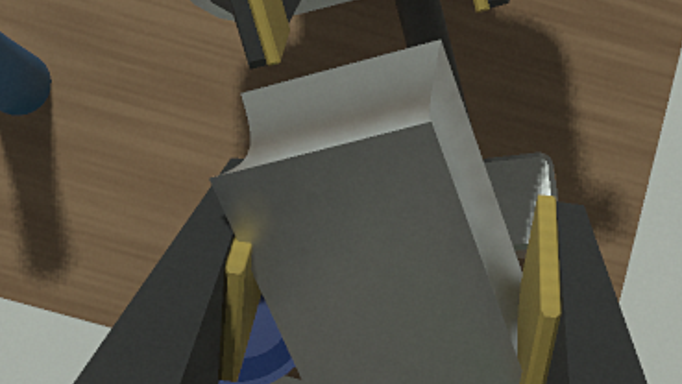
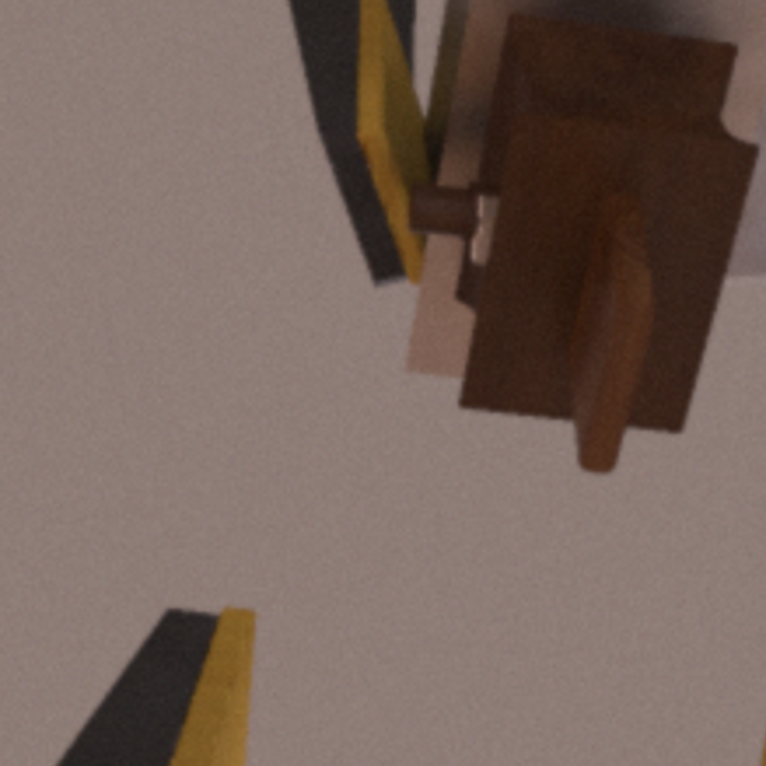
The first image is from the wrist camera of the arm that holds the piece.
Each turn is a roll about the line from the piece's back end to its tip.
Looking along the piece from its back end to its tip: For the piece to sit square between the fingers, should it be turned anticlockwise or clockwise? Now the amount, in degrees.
Clockwise, 25 degrees
